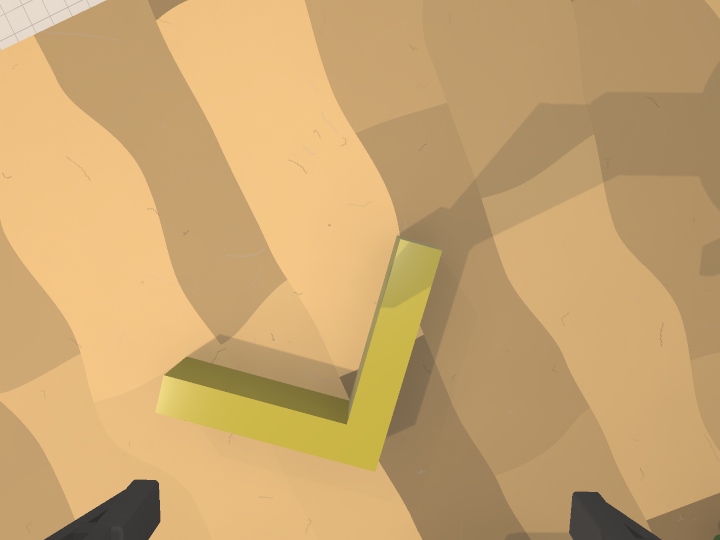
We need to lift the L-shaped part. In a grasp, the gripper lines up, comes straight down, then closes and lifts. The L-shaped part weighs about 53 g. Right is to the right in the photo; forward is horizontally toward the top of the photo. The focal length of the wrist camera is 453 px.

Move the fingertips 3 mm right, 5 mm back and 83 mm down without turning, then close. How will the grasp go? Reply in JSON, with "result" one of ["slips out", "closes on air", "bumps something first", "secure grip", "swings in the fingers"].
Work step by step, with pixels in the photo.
Open fingertips: (260, 384) and (488, 389)
Their height above the table: 10 mm
Way in: a finger hits the L-shaped part at (239, 407).
Answer: {"result": "bumps something first"}

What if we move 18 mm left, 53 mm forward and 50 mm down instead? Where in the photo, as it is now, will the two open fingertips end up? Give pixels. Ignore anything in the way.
(167, 252) and (457, 257)

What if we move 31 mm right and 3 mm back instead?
(294, 513) and (706, 525)

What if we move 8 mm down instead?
(174, 481) and (556, 491)

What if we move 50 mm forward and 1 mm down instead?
(150, 285) and (581, 294)
